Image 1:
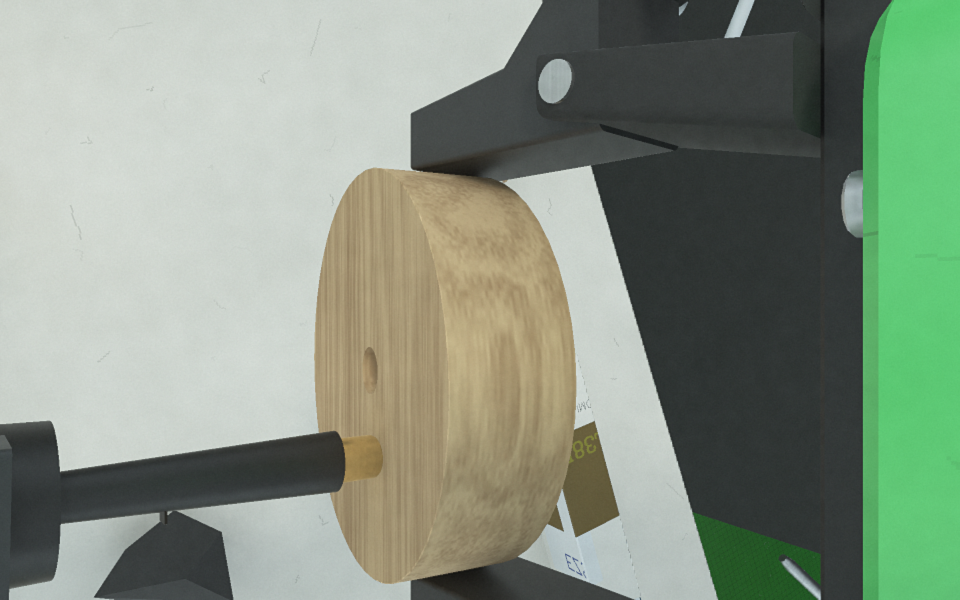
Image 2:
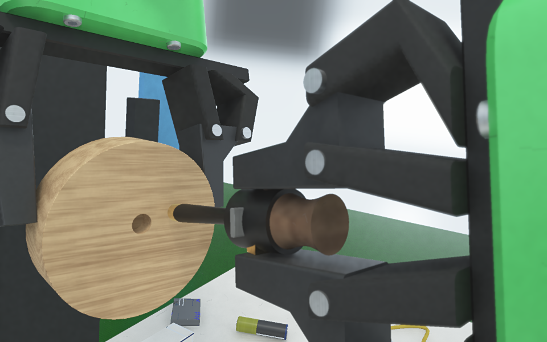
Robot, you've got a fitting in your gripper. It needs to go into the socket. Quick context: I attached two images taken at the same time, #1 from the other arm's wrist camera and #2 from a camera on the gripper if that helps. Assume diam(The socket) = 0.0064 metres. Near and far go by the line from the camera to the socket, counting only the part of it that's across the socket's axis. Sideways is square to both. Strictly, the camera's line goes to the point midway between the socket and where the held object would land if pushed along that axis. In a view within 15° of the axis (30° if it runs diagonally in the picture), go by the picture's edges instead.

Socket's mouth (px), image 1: (369, 370)
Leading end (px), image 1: (372, 456)
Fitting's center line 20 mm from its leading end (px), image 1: (218, 476)
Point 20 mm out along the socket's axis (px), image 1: (213, 377)
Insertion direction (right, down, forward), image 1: [0.89, 0.00, 0.46]
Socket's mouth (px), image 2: (141, 223)
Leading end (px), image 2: (174, 212)
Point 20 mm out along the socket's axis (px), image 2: (176, 241)
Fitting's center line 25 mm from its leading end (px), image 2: (220, 215)
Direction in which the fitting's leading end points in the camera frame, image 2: [-0.69, 0.03, 0.72]
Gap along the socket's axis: 0.6 mm
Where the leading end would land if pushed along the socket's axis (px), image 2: (173, 211)
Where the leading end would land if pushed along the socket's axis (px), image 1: (376, 455)
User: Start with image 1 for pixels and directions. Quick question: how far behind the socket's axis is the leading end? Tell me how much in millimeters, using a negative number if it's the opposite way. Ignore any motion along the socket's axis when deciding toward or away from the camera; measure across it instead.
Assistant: -1.1
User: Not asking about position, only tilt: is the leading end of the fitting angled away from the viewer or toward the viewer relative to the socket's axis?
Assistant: Away
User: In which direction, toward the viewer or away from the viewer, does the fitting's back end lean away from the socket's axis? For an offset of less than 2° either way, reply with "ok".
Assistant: Toward
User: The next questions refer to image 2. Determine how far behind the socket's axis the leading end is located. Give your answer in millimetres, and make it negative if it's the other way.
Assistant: 8.5
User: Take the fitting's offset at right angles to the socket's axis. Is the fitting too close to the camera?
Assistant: No.
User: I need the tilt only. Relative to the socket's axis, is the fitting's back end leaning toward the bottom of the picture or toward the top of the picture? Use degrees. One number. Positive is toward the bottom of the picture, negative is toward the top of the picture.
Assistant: -9
